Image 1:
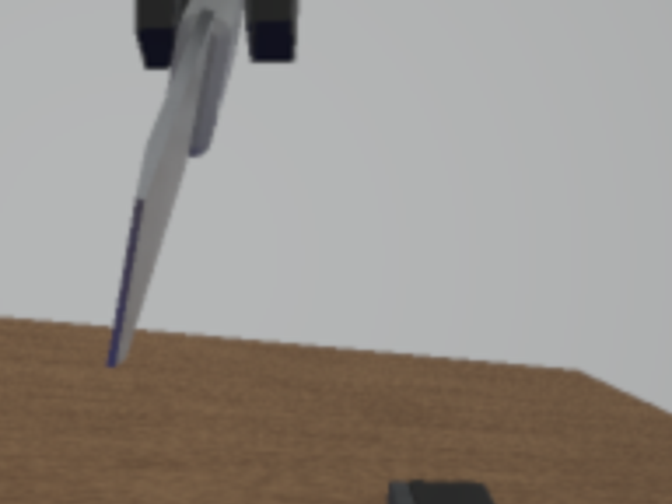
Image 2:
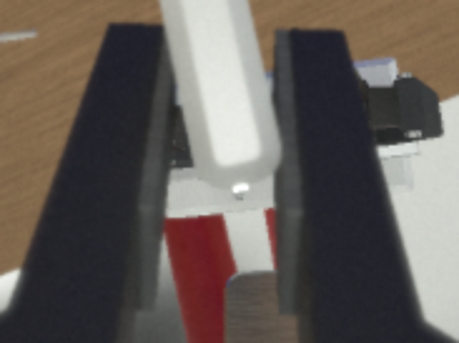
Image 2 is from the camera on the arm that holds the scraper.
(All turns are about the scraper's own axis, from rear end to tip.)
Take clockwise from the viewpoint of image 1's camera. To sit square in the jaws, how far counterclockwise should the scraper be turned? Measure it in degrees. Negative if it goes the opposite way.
14.7

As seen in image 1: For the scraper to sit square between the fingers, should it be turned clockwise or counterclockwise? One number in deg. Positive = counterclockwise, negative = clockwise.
14.7

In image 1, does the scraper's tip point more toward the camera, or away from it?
Toward
